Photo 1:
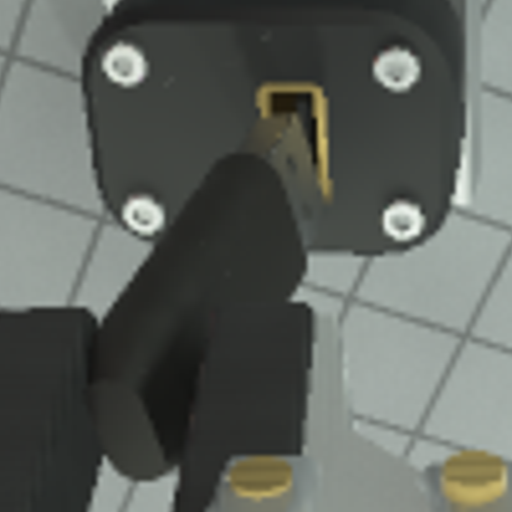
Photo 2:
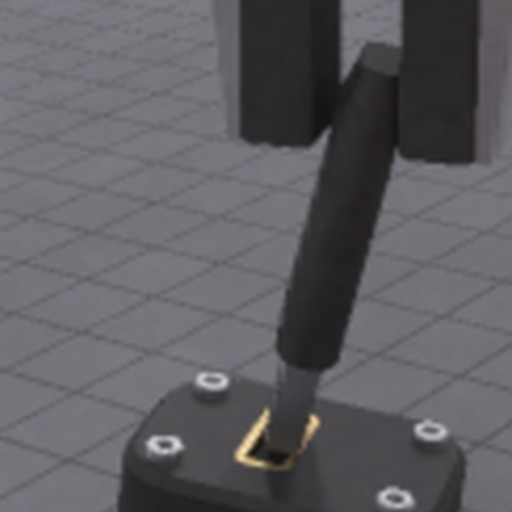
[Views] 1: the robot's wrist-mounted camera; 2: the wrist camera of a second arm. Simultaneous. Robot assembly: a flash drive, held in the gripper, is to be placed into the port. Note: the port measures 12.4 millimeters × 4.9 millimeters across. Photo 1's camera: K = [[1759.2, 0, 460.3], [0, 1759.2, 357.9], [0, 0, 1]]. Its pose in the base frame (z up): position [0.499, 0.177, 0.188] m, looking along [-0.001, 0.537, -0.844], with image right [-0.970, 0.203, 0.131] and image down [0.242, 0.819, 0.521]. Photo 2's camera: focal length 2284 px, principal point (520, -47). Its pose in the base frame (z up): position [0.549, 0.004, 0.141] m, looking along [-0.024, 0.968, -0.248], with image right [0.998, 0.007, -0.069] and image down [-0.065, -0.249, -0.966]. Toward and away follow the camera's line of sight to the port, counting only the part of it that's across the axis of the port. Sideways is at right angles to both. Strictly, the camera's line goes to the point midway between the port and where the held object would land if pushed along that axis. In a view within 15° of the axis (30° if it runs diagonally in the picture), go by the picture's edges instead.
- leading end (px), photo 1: (294, 165)
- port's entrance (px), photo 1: (295, 146)
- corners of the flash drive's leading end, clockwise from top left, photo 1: (258, 117), (298, 111), (330, 213), (291, 218)
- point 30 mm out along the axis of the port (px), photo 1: (240, 288)
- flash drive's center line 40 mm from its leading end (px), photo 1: (163, 371)
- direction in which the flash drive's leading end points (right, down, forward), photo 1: [0.21, -0.54, 0.82]
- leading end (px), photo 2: (284, 428)
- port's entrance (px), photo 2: (278, 438)
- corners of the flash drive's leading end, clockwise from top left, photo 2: (269, 399), (305, 407), (299, 457), (262, 449)
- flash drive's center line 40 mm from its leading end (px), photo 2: (365, 129)
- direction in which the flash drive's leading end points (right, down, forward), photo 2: [-0.27, 0.92, 0.28]
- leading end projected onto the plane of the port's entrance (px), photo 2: (283, 431)
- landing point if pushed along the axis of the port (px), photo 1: (295, 163)
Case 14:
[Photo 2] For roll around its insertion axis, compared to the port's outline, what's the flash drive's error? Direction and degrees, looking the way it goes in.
Counterclockwise 13°
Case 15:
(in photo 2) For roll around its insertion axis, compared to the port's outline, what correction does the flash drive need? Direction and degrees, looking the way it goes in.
Clockwise 13°
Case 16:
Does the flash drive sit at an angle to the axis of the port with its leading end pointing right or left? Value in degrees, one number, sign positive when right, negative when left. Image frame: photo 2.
-7
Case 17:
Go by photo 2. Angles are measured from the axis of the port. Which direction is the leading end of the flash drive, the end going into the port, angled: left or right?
left
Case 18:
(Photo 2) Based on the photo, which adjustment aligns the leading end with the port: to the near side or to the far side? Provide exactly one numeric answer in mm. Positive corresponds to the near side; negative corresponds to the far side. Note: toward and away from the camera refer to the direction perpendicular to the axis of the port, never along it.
1.9
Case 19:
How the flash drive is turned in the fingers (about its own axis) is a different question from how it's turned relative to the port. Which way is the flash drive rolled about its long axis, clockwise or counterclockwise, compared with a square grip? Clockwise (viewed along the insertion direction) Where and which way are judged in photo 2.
counterclockwise
